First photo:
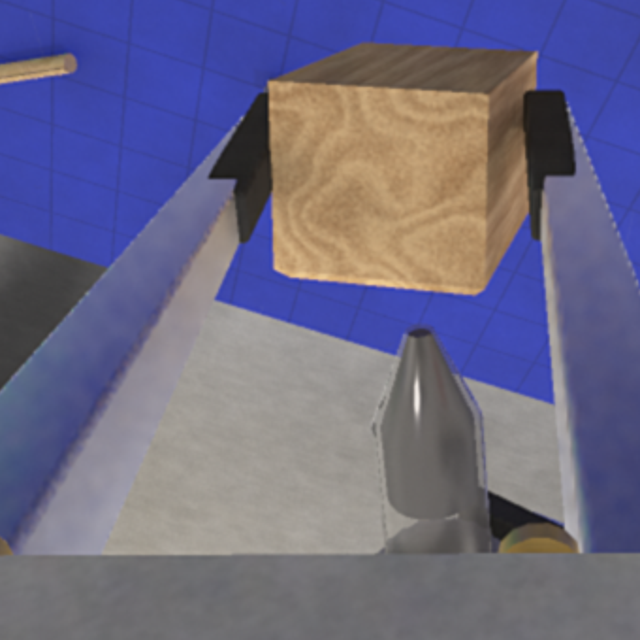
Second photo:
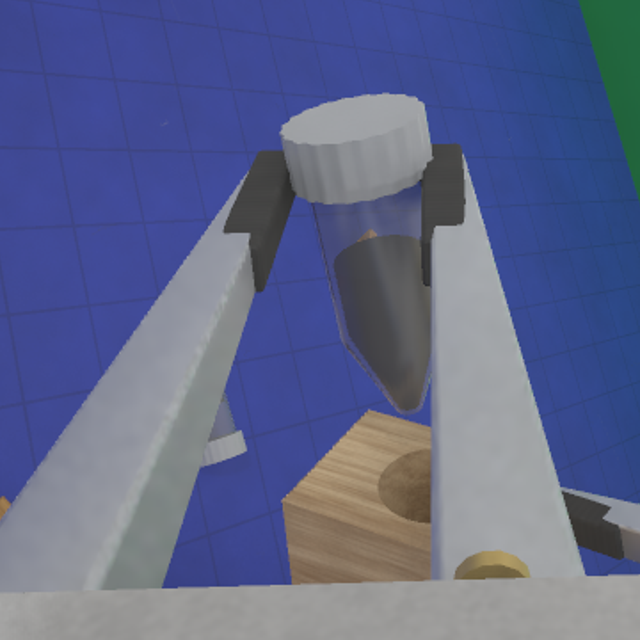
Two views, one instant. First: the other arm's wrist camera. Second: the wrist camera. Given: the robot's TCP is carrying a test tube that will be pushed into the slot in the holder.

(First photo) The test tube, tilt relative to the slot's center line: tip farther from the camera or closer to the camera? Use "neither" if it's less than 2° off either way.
closer
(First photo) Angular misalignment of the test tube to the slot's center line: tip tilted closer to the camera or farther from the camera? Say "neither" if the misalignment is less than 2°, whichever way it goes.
closer
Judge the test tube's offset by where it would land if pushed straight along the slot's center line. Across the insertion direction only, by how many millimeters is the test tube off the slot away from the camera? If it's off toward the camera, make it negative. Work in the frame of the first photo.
+5.2 mm
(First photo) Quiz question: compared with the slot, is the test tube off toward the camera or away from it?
Away from it
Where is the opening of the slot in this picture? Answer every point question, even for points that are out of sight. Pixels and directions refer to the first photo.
[416, 253]
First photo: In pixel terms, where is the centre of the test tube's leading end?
[419, 330]
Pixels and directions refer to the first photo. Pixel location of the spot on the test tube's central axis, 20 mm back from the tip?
[428, 429]
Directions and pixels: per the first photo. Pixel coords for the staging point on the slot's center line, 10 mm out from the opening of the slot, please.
[416, 309]
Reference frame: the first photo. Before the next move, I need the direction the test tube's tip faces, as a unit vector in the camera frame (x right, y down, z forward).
[-0.06, -0.95, -0.32]
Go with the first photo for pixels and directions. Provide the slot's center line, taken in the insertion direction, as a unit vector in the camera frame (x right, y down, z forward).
[0.02, -0.97, -0.23]
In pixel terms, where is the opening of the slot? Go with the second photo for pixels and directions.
[434, 483]
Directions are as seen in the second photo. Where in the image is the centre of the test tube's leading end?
[409, 407]
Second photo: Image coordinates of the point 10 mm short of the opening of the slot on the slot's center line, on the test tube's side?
[432, 441]
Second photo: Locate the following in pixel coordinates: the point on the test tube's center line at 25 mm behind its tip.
[387, 294]
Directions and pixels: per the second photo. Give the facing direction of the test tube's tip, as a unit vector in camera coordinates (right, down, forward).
[0.16, 0.91, 0.38]
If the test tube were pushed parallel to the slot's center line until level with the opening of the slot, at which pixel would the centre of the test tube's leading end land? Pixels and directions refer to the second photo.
[413, 474]
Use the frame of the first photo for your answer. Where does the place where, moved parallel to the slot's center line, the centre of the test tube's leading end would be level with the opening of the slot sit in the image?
[420, 243]
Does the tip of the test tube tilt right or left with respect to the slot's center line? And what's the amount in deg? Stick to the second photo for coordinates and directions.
7° right
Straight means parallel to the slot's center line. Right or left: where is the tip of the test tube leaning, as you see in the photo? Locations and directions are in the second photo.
right
